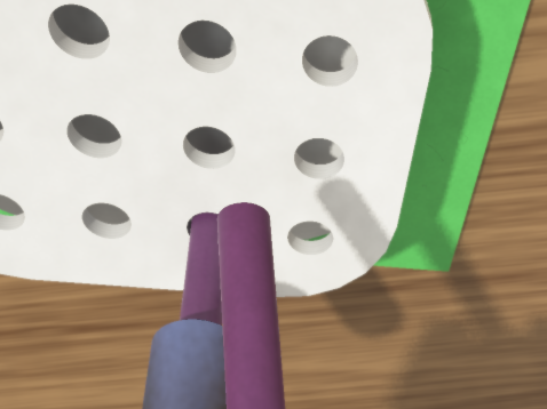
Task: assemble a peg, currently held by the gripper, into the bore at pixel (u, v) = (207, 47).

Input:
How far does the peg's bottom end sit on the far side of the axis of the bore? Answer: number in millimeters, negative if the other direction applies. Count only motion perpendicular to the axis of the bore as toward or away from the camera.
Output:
3.3
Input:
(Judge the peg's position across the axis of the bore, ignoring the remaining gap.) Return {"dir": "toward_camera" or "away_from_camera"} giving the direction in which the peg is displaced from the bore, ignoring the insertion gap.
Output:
{"dir": "away_from_camera"}
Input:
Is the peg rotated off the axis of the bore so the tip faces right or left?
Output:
Left
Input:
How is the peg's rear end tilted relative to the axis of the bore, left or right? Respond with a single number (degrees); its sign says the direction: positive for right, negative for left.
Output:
7
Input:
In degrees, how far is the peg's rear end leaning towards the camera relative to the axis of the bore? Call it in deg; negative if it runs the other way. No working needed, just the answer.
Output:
-10
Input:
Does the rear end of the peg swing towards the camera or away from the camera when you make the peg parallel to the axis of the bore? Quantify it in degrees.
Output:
10° towards
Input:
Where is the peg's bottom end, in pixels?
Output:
(243, 218)
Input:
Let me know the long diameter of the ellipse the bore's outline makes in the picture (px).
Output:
60
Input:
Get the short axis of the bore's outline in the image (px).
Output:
50
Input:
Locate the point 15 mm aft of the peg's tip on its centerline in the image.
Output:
(250, 329)
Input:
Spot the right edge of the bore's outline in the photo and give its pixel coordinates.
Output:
(236, 52)
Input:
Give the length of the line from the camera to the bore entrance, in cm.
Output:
12.6 cm
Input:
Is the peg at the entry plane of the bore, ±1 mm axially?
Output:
No
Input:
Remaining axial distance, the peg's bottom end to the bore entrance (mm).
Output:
27.8 mm
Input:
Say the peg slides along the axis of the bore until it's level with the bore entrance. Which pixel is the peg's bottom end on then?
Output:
(254, 78)
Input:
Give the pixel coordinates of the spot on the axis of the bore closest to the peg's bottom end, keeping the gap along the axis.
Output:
(189, 188)
